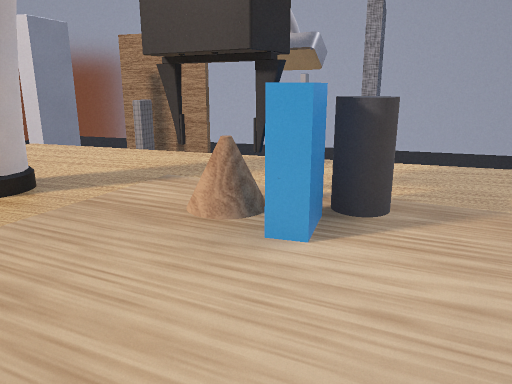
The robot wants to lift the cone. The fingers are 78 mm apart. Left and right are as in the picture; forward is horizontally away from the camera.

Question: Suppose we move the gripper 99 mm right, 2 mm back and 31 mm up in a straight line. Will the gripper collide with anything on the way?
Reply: Yes.
